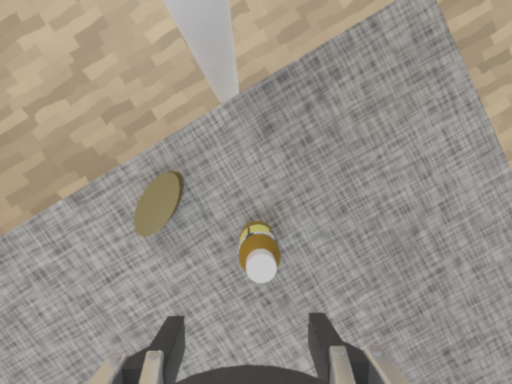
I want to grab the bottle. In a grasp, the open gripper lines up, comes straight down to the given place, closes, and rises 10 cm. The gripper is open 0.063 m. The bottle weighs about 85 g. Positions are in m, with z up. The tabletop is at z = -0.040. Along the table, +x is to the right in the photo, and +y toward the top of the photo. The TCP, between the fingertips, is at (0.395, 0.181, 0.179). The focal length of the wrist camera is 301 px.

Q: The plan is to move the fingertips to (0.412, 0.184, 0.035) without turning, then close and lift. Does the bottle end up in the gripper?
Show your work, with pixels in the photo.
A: Open fingertips: (230, 240) and (294, 239)
Their height above the table: 0.075 m
Way in: clear.
The fingers overlap it by 0.022 m from their tips.
They meet a corner or a slope.
That's too steep for friction to hold.
Answer: No
